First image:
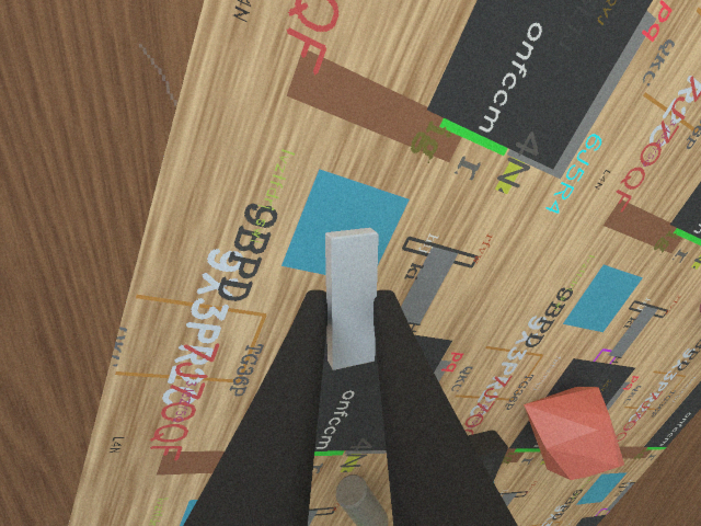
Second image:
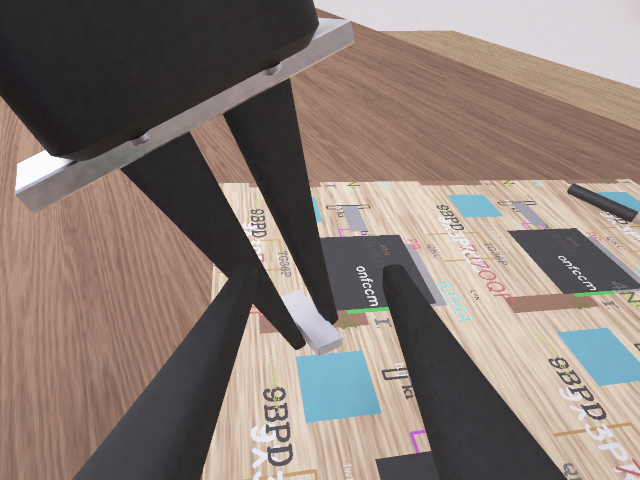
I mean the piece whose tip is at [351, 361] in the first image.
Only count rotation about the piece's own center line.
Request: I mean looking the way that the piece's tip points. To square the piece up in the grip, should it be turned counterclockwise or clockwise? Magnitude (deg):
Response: 20 degrees clockwise

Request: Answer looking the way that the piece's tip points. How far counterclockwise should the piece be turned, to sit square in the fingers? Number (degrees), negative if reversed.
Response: -20

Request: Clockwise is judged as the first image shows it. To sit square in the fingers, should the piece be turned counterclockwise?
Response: No

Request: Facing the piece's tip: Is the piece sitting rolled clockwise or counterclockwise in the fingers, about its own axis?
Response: Clockwise
